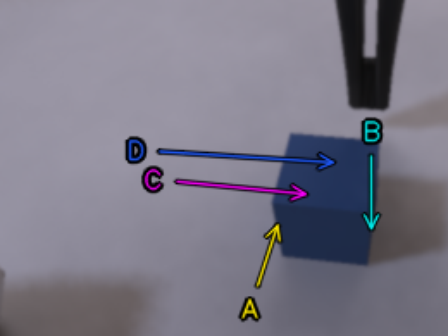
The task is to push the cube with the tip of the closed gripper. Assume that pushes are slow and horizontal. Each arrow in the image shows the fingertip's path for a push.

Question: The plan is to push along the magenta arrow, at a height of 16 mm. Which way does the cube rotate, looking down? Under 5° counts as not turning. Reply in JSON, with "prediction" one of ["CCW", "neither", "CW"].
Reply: {"prediction": "neither"}
